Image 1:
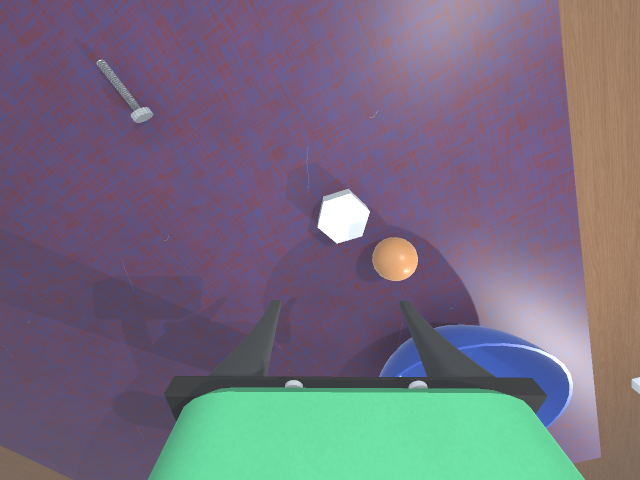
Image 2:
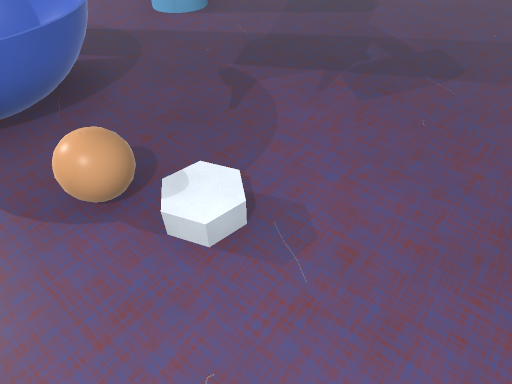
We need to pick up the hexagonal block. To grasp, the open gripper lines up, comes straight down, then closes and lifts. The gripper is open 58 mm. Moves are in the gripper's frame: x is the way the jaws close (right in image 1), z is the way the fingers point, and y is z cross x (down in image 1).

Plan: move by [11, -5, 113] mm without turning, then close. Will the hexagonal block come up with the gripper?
Yes

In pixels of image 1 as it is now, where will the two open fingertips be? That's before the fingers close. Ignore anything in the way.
[311, 216] and [374, 216]
